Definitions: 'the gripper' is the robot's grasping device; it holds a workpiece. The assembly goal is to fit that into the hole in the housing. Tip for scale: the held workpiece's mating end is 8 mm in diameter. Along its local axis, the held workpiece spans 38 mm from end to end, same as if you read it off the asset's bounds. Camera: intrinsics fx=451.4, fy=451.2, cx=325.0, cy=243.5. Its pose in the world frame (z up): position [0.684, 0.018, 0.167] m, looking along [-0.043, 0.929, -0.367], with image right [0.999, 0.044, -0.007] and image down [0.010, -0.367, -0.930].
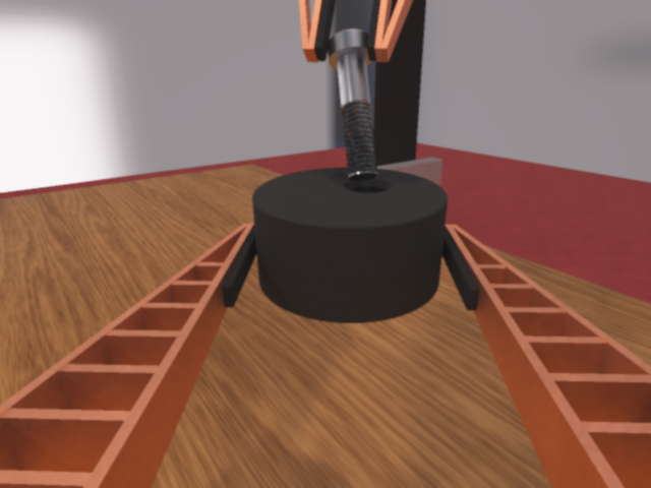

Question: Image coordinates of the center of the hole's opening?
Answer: [368, 185]

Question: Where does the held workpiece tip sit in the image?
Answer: [363, 177]

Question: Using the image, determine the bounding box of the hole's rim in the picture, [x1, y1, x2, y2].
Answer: [350, 180, 386, 190]

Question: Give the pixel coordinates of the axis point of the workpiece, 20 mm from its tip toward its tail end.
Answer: [355, 103]

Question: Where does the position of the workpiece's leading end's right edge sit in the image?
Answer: [377, 175]

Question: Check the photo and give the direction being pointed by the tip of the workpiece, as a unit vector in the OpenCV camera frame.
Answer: [0.09, 0.99, -0.11]

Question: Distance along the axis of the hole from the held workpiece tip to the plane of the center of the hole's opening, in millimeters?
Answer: 2.9 mm

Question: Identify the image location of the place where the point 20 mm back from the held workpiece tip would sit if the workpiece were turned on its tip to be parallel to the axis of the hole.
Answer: [364, 96]

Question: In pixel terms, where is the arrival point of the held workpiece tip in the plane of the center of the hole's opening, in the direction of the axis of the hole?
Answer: [362, 187]

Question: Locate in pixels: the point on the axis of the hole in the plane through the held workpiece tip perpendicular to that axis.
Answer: [368, 174]

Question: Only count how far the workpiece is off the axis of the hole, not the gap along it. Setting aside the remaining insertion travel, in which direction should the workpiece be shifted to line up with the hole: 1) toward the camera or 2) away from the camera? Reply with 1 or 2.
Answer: 2

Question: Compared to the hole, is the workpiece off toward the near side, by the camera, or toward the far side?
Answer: Toward the near side, 2.2 mm.

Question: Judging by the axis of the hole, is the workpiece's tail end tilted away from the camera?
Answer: yes

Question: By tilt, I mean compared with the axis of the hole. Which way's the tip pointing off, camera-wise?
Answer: Toward the camera.

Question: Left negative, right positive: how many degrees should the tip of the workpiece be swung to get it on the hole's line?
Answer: -7.0°

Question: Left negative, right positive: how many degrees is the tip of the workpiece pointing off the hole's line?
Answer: 7.0°

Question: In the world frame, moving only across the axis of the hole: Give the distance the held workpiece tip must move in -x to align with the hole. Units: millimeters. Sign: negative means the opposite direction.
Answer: -1.5

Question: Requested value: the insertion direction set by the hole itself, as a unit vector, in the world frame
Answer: [0.00, 0.04, -1.00]

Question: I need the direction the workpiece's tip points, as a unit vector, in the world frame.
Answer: [0.10, -0.46, -0.88]

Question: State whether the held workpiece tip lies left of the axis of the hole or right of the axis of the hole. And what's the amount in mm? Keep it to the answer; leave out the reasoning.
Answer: left, 1.4 mm
